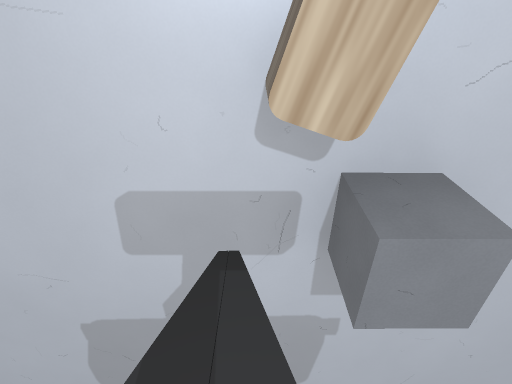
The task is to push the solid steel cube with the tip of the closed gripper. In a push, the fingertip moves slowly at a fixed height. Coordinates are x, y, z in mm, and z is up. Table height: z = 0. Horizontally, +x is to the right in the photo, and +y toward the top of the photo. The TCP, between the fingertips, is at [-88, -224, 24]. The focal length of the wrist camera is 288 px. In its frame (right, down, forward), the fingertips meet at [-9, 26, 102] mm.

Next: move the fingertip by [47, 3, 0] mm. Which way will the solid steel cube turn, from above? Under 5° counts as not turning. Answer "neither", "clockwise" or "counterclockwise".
neither

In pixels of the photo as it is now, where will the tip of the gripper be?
[365, 257]

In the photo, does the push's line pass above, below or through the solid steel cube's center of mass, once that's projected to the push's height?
Through it
